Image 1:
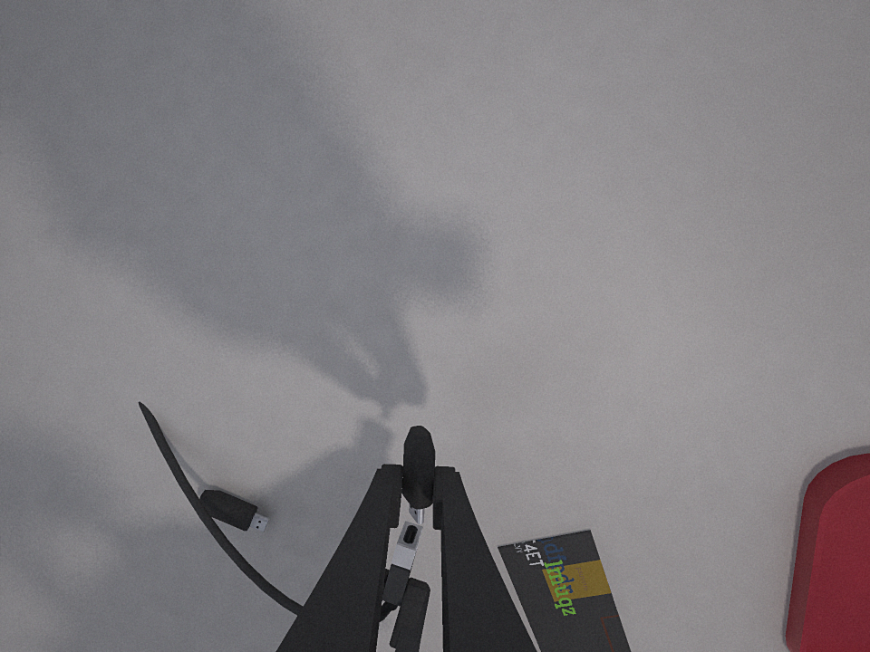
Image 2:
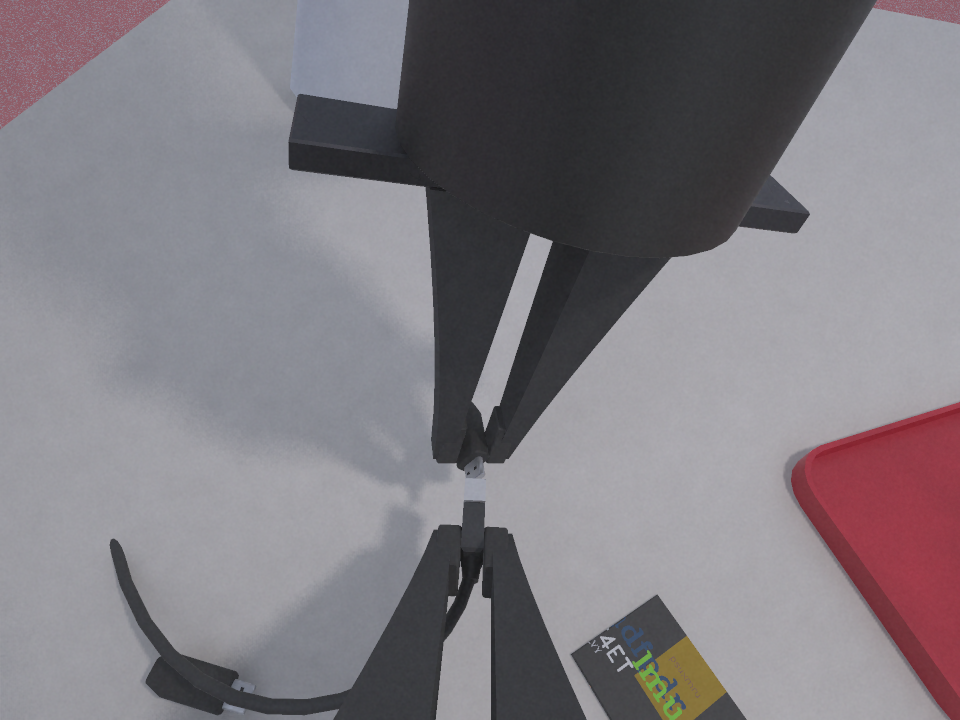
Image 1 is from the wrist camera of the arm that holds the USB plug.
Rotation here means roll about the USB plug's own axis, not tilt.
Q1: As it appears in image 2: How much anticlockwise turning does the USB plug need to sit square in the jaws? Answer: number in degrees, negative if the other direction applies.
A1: 28

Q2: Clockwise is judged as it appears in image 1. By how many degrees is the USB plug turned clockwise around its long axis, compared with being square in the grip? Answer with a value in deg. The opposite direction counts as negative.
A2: -28

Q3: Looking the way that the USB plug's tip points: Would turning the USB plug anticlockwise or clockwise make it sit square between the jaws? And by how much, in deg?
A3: Clockwise, 28°
